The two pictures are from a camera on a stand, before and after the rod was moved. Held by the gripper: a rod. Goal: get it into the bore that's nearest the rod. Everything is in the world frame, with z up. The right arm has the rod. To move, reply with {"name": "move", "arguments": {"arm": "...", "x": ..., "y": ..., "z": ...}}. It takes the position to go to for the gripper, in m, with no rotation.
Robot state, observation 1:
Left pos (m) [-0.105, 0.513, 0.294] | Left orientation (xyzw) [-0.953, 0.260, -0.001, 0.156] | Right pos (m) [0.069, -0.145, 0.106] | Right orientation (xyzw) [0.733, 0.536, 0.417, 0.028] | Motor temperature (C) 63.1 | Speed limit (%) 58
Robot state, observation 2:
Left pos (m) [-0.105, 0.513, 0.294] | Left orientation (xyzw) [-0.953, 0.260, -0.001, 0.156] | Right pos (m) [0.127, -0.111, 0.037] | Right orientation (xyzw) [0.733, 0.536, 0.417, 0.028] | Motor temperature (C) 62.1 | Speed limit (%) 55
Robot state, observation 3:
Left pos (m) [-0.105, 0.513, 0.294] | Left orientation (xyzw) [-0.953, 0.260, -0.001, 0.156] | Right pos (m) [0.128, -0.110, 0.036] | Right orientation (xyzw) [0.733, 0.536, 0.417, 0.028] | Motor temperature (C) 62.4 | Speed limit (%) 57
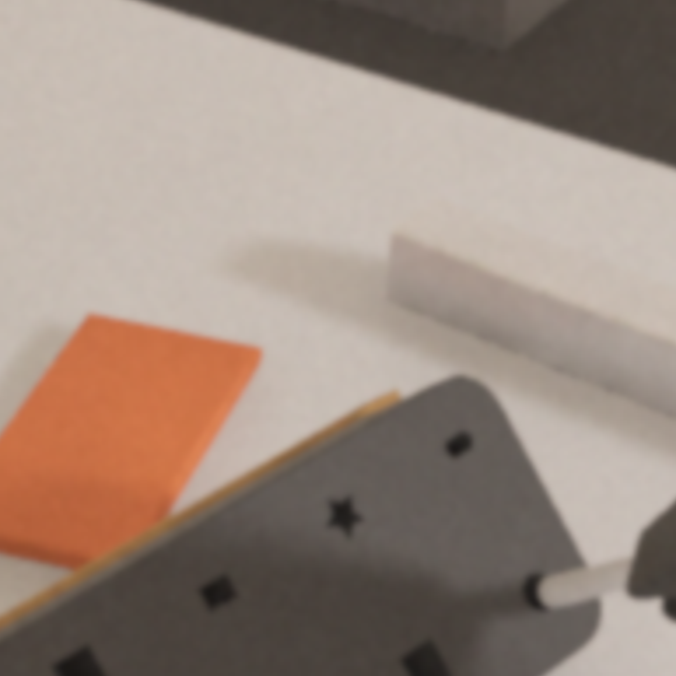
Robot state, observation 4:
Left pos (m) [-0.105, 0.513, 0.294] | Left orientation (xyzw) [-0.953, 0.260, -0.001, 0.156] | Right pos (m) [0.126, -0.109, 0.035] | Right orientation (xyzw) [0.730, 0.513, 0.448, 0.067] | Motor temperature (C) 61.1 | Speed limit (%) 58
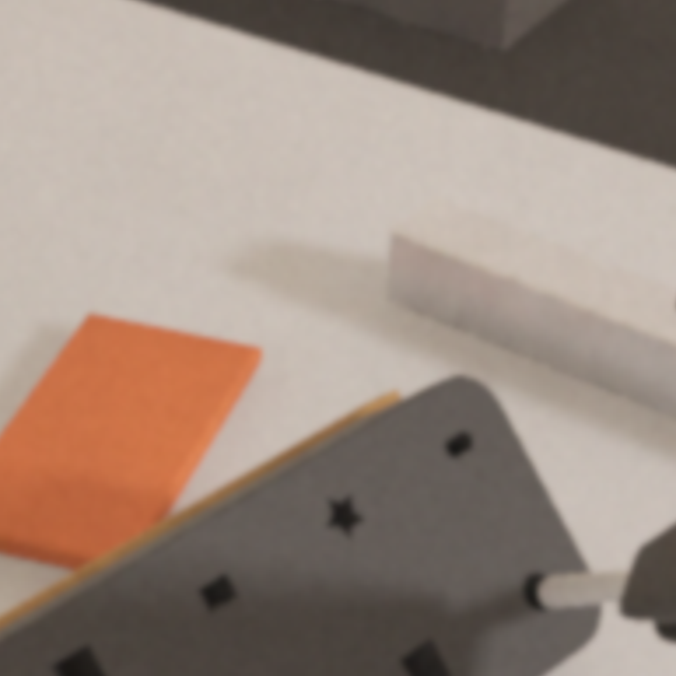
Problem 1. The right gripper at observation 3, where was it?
[0.128, -0.110, 0.036]
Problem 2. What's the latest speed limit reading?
58%
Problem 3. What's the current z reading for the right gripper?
0.035
